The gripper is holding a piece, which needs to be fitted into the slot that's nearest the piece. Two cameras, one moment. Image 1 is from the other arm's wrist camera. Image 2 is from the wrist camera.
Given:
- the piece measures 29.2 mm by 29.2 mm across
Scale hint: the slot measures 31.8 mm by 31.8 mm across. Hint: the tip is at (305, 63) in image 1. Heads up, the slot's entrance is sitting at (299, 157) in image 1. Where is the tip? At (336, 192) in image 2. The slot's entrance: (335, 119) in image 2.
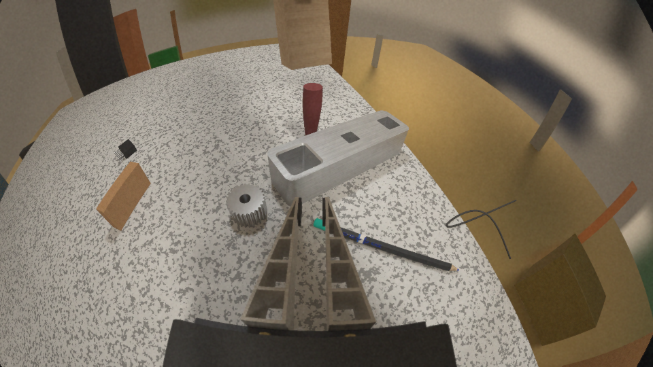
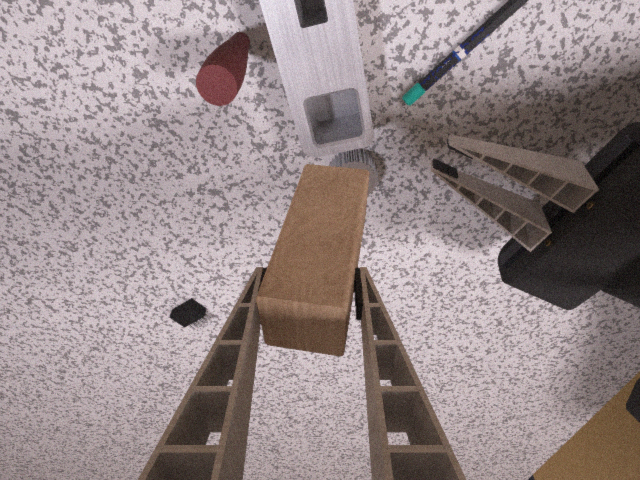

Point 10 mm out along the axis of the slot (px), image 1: (299, 149)
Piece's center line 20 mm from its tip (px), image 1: (302, 36)
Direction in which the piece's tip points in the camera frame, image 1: [0.07, 0.75, 0.66]
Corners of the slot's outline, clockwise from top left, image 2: (304, 100), (355, 89), (363, 136), (316, 146)
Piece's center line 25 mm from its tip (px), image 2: (327, 229)
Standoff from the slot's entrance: 90 mm
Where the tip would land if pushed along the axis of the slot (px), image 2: (332, 112)
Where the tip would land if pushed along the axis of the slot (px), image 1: (302, 155)
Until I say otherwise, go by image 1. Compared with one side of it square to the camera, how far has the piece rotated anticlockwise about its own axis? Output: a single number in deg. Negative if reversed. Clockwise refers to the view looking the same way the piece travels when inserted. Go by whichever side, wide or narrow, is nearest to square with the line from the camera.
+18
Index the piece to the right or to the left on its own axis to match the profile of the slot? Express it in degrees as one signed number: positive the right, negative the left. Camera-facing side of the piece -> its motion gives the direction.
+13
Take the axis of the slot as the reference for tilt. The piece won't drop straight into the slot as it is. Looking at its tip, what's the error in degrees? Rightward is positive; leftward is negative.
+7°
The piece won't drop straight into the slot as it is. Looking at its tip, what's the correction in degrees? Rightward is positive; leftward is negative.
-7°
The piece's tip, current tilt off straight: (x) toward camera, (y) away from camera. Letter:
x
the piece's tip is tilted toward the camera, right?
yes
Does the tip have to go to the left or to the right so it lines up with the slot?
Left
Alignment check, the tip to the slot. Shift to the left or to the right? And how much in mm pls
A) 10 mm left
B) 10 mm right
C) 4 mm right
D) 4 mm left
D
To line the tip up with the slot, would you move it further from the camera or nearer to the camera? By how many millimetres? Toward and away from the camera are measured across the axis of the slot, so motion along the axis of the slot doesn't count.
Nearer, 3 mm
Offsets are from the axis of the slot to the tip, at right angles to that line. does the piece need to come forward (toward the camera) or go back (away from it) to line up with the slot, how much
forward, 3 mm
